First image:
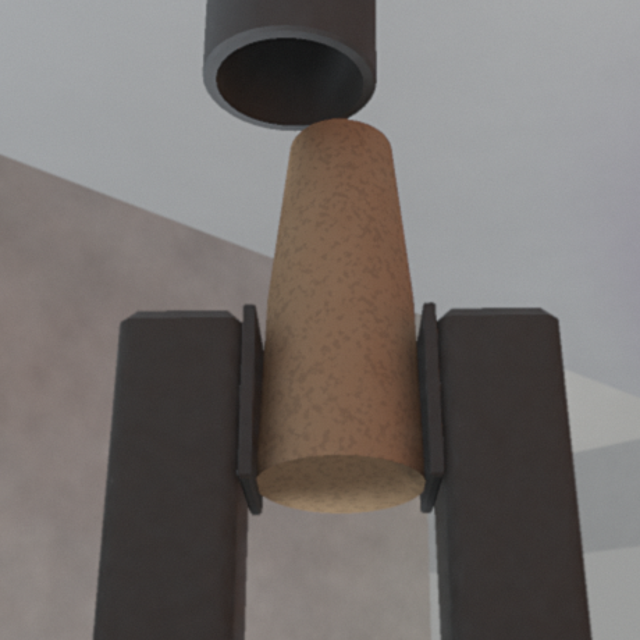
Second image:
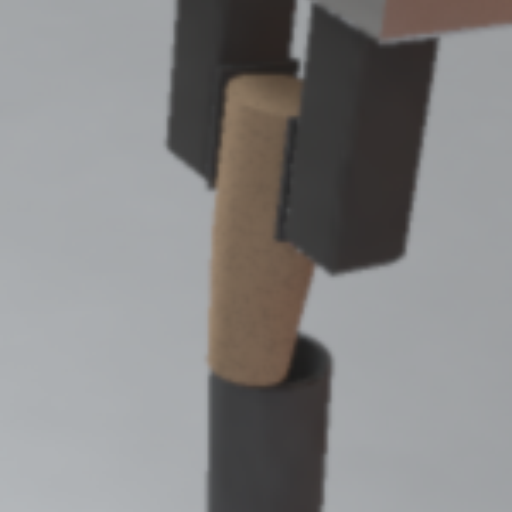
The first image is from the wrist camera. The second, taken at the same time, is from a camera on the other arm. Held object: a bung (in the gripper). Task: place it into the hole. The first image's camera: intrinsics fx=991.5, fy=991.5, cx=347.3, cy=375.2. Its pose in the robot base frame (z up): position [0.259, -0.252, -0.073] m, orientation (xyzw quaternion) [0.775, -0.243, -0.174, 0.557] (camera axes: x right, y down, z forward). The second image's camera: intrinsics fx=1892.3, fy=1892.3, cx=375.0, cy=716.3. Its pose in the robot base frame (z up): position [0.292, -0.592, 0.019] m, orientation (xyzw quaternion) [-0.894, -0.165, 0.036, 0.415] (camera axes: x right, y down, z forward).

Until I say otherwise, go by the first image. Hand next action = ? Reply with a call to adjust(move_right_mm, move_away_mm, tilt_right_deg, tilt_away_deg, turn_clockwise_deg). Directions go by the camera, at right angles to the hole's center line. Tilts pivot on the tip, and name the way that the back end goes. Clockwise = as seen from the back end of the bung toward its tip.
adjust(-6.3, -8.7, 0, 8, 0)
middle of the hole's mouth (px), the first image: [290, 84]
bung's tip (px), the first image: [341, 153]
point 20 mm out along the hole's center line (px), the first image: [286, 237]
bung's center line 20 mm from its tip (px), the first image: [340, 289]
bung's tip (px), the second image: [246, 366]
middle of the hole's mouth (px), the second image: [271, 356]
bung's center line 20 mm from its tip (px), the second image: [264, 250]
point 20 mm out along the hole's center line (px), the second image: [275, 246]
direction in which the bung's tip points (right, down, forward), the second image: [-0.18, 0.79, 0.58]
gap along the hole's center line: 3.8 mm
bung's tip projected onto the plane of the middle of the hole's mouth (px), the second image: [246, 386]
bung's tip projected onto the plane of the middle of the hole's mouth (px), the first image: [341, 127]
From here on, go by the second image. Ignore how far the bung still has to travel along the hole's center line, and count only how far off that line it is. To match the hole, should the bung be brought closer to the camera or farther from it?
Farther
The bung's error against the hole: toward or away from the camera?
Toward
